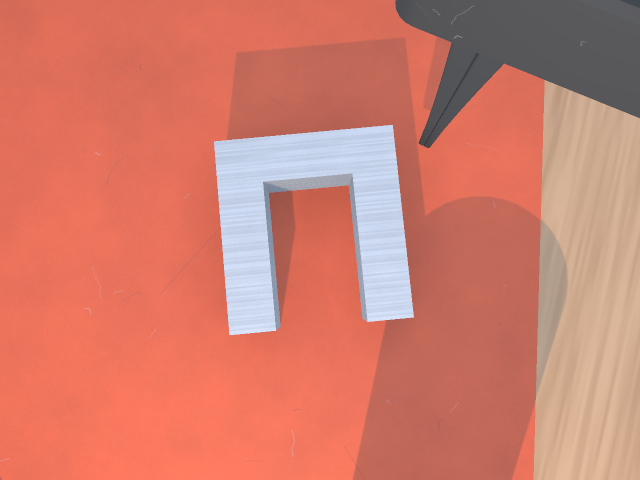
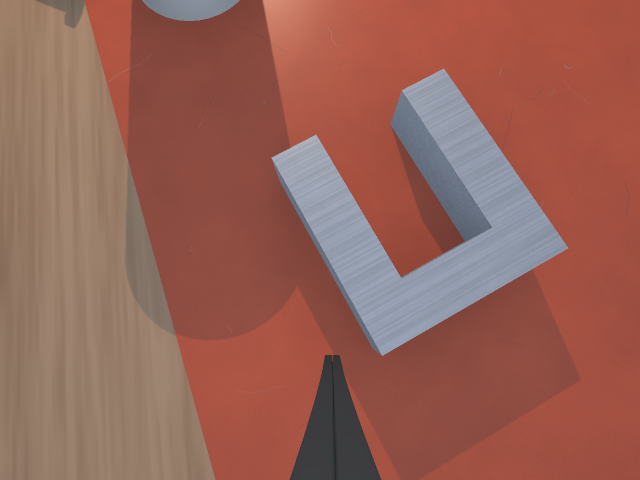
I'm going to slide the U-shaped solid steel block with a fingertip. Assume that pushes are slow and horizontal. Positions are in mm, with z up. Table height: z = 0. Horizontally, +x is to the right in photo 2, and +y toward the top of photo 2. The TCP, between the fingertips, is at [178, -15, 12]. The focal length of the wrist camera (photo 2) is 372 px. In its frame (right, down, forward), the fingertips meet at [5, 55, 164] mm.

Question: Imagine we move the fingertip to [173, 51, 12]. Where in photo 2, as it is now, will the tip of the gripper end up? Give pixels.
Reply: [322, 219]

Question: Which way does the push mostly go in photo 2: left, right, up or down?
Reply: up

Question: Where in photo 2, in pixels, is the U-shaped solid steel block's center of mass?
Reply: [415, 223]

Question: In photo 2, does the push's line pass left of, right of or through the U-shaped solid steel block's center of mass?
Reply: Left of it

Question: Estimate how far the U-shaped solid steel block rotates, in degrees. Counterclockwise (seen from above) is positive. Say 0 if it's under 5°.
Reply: -12
